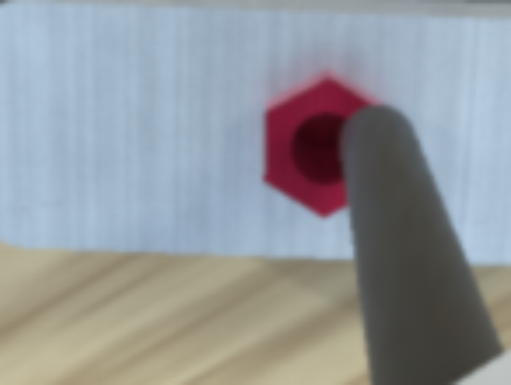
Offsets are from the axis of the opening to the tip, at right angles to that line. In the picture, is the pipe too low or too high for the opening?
It's too high in the picture.
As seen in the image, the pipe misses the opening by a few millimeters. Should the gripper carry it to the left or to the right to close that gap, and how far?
To the left, 5.5 mm
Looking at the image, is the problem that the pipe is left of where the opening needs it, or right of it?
It's right of it.
